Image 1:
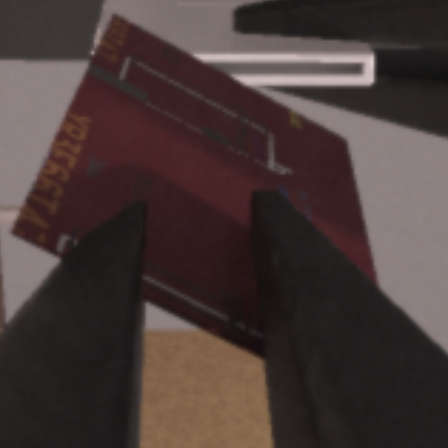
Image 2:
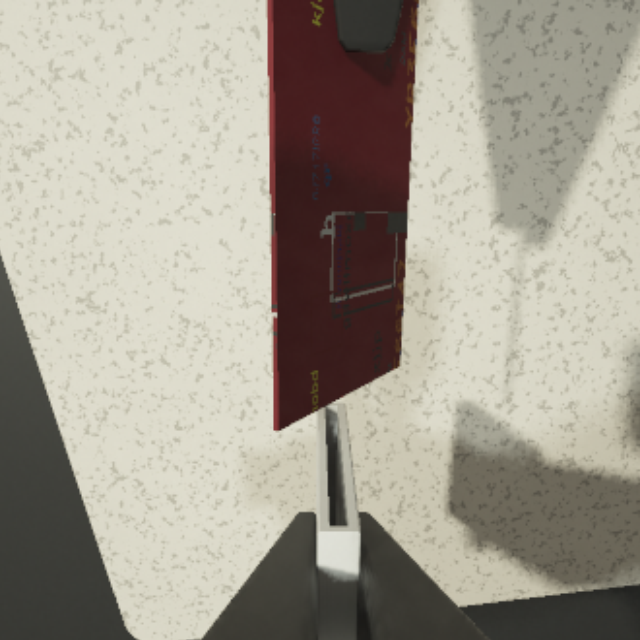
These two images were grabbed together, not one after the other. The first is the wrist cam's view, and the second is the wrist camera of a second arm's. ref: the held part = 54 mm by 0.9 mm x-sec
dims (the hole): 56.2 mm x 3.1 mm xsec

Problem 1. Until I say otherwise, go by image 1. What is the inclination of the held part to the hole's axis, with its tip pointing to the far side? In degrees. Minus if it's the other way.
1

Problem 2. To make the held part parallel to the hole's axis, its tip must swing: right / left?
left

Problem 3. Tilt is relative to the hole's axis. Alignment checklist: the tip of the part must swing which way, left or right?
left

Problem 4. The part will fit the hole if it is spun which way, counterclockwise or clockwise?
counterclockwise

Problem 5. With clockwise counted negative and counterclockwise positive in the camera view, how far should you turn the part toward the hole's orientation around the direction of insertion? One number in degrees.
+28°

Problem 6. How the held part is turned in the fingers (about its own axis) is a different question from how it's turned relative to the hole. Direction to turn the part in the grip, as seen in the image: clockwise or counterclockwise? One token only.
counterclockwise

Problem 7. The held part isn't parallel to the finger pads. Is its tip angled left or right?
right

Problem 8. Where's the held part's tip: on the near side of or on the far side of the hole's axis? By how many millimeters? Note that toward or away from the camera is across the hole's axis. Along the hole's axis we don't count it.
near side, 2.7 mm

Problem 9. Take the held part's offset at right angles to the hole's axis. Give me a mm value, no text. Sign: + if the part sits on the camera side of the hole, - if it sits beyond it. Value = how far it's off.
2.7

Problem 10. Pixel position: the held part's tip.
[231, 78]

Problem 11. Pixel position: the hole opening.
[233, 68]

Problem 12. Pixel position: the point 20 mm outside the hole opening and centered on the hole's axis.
[239, 104]

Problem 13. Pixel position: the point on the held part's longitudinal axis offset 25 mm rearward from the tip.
[228, 128]

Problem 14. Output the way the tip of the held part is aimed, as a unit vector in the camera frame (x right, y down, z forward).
[0.04, -0.35, 0.94]

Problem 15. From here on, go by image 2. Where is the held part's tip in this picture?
[347, 393]

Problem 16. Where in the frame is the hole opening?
[334, 454]

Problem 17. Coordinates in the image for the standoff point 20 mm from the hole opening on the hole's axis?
[336, 358]

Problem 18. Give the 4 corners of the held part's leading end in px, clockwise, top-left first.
[278, 429], [394, 367], [398, 368], [283, 429]

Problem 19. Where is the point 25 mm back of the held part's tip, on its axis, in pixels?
[350, 262]

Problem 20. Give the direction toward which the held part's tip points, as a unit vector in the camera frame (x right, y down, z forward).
[-0.01, 0.94, 0.34]

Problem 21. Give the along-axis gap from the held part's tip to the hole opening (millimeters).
12.5 mm

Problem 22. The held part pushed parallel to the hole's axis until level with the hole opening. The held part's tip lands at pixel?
[346, 451]

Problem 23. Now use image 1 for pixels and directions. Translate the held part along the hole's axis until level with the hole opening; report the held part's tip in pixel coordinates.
[227, 57]
